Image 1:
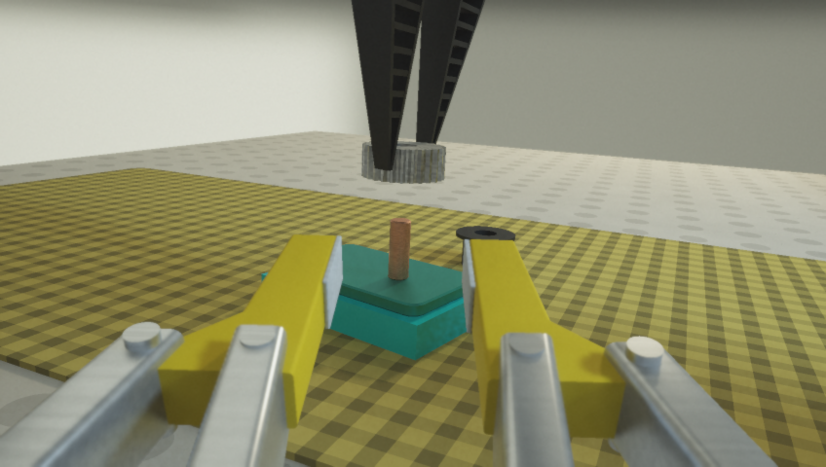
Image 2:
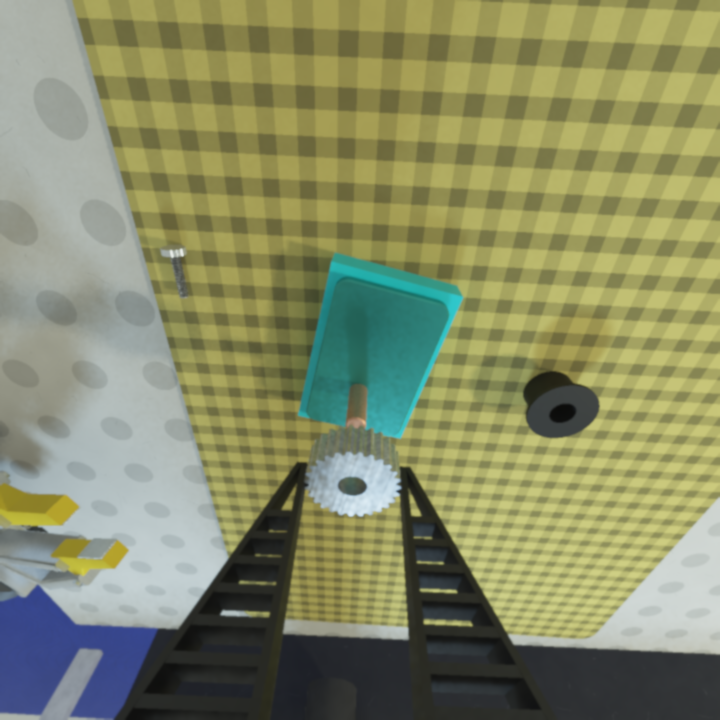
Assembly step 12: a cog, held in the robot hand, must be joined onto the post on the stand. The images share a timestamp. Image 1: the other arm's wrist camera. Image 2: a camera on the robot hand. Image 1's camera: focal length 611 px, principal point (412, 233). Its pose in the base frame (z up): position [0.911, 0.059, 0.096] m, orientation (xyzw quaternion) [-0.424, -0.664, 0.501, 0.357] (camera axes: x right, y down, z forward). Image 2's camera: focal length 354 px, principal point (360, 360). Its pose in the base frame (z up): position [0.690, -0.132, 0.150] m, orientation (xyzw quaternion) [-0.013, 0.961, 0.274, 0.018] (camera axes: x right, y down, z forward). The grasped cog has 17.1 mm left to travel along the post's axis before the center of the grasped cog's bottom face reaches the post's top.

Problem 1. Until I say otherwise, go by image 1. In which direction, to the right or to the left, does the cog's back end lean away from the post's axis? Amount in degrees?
0°
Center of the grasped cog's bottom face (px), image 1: (403, 176)
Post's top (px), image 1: (400, 219)
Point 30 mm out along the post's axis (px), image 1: (404, 143)
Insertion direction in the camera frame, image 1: [-0.05, 0.97, 0.24]
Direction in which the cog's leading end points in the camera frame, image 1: [-0.05, 0.97, 0.24]
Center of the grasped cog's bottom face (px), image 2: (354, 458)
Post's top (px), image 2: (355, 426)
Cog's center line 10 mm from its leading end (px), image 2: (352, 480)
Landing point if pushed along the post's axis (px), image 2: (356, 426)
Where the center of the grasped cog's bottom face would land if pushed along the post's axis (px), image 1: (401, 219)
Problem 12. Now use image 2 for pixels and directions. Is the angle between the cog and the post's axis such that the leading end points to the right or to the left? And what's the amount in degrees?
0°
